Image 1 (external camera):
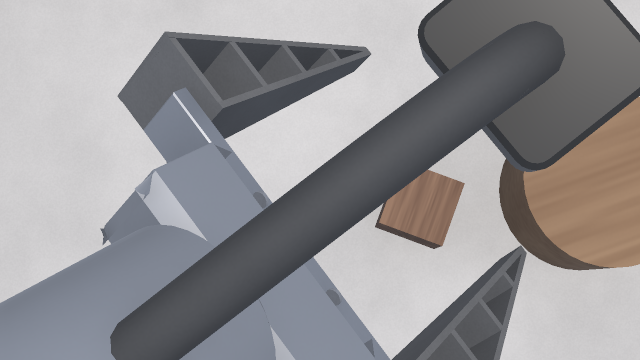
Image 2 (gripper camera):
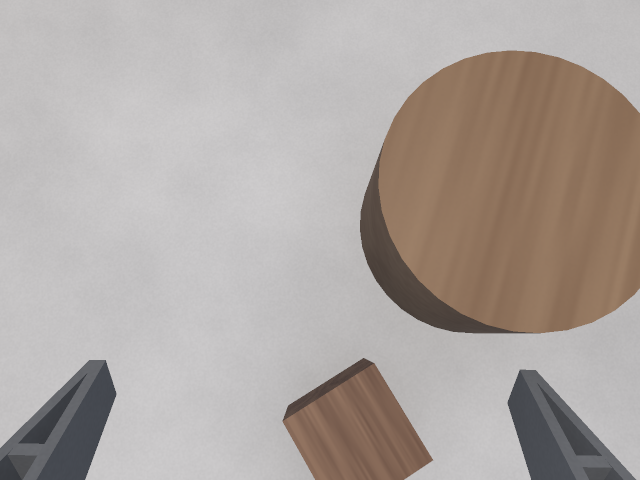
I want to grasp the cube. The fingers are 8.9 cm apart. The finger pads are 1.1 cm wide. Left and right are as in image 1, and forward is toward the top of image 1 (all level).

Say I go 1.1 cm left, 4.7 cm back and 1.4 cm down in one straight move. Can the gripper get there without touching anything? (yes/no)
yes
